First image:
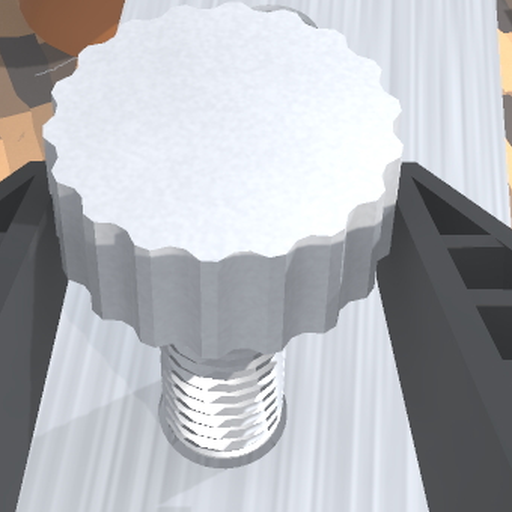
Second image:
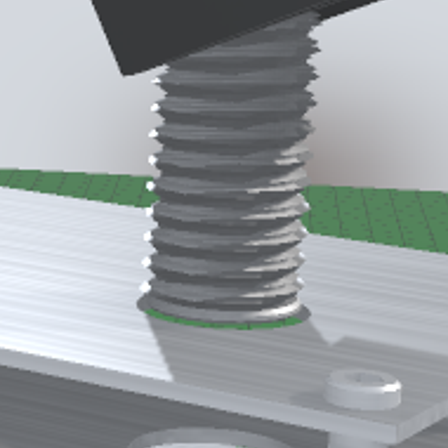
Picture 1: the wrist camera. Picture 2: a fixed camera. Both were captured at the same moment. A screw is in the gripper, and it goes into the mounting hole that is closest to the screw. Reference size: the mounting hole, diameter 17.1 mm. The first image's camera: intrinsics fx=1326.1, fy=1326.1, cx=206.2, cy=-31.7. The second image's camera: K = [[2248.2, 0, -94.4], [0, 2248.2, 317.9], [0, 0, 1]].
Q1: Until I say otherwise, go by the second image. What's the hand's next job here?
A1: It's lined up and straight, so guide it straight in.
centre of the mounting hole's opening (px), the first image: [222, 409]
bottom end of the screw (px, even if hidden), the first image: [222, 407]
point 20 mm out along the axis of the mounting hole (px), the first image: [223, 316]
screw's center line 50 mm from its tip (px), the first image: [223, 145]
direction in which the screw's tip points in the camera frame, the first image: [0.01, 0.78, 0.63]
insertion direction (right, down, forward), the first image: [0.01, 0.78, 0.63]
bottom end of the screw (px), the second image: [221, 306]
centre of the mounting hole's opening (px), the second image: [223, 308]
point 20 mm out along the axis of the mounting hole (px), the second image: [235, 105]
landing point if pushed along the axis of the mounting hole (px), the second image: [221, 307]
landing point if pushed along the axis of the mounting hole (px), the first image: [222, 408]
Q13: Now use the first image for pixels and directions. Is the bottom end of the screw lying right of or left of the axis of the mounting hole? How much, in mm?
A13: 0 mm
